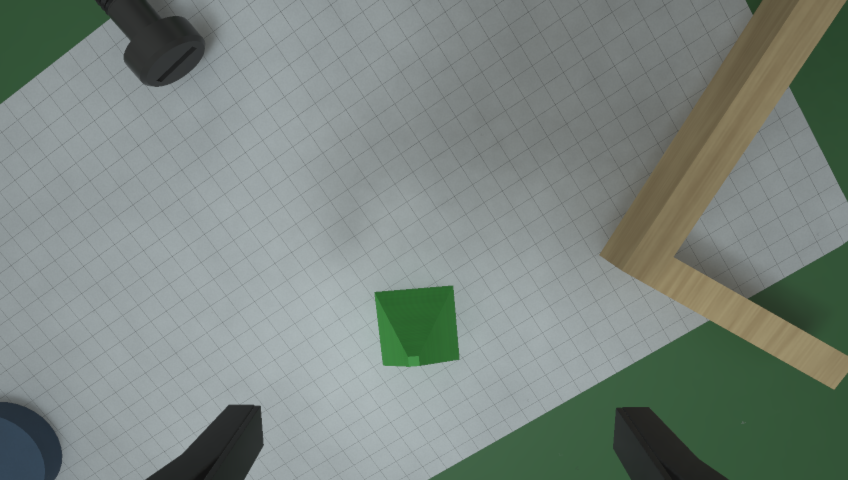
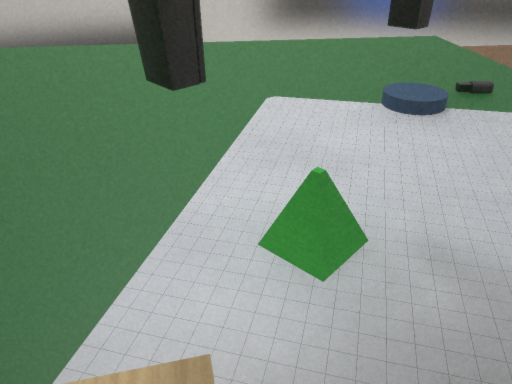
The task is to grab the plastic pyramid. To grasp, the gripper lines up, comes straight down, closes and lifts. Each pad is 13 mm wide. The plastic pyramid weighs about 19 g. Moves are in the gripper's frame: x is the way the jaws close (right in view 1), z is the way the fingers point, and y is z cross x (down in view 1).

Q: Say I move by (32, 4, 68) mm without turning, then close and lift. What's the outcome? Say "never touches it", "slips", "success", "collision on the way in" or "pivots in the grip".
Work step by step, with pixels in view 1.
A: Open fingertips: (391, 346) and (632, 346)
Their height above the table: 23 mm
Way in: clear.
The fingers overlap it by 16 mm from their tips.
Width at the pads: 17 mm
Once gripped, the pads press on it about 25° from head-on.
Weight: about 19 g
Center of mass: (416, 334), 1 mm horizontally from the middle of where it's gripped
The pads can hold that.
Answer: success
